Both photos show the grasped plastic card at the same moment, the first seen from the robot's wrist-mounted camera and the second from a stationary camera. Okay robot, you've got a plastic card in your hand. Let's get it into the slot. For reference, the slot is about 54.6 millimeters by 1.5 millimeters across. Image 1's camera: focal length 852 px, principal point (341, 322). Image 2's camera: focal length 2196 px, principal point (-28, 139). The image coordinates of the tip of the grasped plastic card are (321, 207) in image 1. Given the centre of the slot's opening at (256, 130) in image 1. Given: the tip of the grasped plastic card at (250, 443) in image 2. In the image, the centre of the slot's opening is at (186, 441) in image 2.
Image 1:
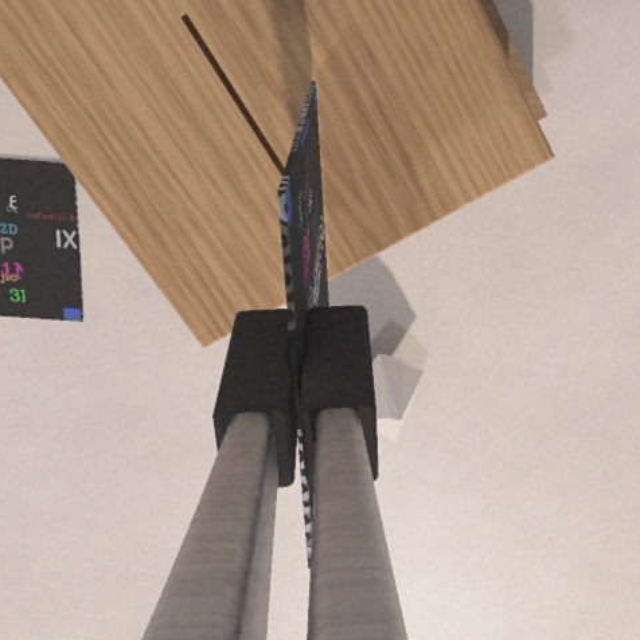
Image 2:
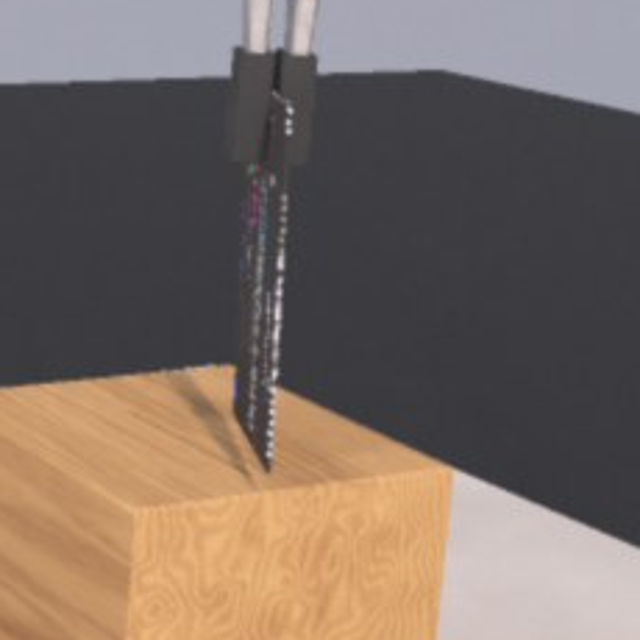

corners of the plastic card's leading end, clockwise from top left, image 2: (232, 415), (236, 415), (269, 473), (265, 473)
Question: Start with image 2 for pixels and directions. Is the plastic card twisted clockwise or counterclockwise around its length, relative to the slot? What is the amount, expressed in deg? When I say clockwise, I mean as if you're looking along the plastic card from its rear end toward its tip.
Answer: clockwise, 28 degrees
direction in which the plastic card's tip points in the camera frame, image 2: [-0.04, 0.99, 0.13]
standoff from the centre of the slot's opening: 5.6 mm
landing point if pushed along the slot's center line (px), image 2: (248, 465)
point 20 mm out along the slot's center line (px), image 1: (248, 154)
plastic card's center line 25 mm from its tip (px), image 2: (256, 342)
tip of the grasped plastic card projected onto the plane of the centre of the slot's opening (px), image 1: (321, 199)
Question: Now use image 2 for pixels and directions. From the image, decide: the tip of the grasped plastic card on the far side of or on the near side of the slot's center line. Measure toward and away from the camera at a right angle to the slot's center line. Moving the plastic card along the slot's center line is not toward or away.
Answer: near side
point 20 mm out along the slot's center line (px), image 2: (192, 364)
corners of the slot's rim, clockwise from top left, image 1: (182, 21), (189, 17), (322, 227), (317, 231)
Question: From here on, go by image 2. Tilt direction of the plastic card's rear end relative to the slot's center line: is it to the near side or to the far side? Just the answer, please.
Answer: far side
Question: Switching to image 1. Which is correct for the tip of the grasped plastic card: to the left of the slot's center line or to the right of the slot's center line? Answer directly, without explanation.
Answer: right
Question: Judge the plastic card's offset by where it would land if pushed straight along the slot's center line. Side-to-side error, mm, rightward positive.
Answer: 16.4 mm
